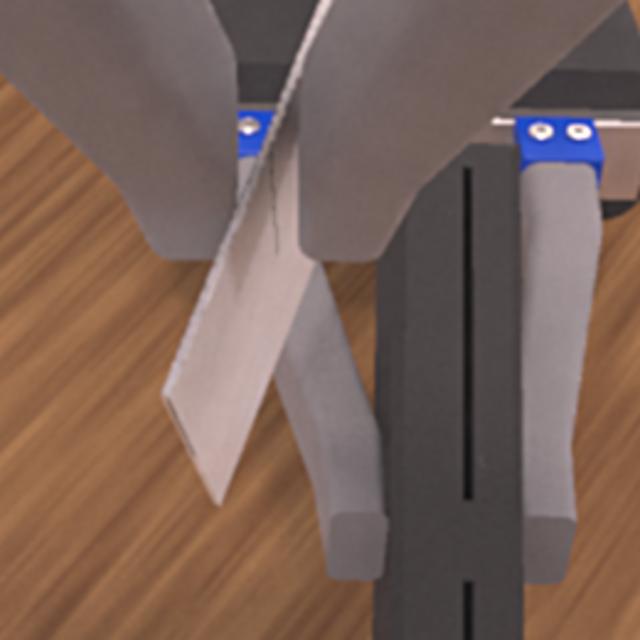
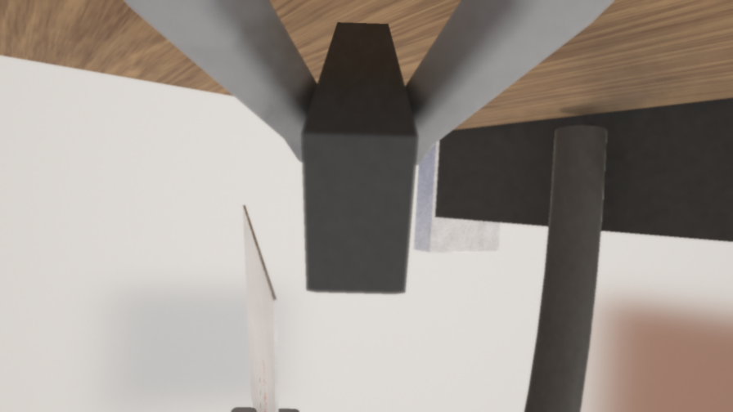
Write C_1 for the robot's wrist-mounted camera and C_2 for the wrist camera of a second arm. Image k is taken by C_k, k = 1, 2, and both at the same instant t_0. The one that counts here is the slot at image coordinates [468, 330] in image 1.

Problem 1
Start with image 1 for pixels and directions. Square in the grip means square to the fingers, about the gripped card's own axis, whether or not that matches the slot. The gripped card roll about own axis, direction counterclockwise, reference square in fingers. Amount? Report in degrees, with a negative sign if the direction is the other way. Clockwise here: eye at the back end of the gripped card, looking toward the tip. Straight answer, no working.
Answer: -20.4
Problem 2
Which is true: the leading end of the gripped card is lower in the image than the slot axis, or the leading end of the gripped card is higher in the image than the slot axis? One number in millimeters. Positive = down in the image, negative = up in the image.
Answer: +3.6
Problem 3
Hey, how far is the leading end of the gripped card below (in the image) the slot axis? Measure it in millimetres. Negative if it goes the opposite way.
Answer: +3.6
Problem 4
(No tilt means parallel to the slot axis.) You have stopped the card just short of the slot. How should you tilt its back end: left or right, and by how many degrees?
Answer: Right, 2.1°
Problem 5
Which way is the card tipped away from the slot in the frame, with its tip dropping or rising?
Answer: dropping
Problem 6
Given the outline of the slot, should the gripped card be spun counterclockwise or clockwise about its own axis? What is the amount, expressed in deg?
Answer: 19.9 deg counterclockwise
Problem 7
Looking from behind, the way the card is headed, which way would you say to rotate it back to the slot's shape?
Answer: Counterclockwise.
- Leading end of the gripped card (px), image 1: (281, 341)
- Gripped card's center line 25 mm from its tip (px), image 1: (278, 300)
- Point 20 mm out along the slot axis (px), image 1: (487, 304)
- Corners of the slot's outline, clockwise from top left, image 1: (462, 170), (473, 170), (473, 497), (462, 496)
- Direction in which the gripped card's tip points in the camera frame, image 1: [0.04, 0.20, 0.98]
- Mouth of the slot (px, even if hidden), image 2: (363, 224)
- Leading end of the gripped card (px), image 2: (257, 245)
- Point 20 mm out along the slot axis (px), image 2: (361, 283)
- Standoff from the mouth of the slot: 10.4 mm
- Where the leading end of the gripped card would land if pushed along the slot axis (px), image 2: (254, 213)
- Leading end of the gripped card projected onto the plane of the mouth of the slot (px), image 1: (280, 353)
